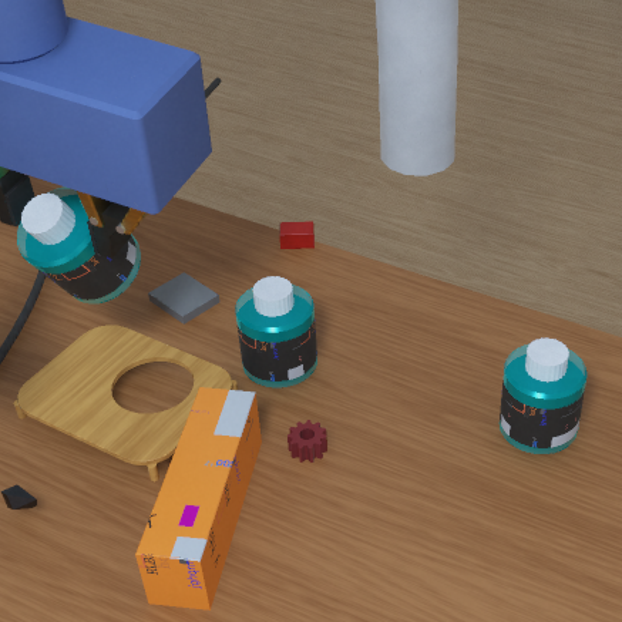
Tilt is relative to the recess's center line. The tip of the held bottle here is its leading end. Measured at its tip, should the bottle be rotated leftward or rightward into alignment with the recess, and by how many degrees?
Leftward, 23°
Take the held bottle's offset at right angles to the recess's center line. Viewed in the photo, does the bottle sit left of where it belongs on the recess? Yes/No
Yes
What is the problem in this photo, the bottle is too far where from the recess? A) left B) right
A
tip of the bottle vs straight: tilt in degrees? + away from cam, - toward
+19°
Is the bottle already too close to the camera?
No
